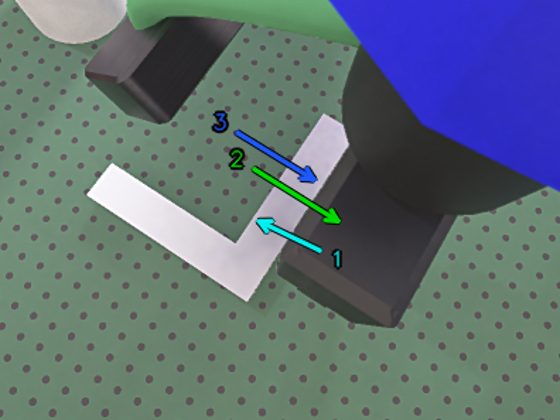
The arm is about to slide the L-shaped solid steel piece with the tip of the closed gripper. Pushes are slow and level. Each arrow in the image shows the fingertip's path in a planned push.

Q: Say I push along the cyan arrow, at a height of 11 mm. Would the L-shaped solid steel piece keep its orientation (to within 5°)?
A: Yes
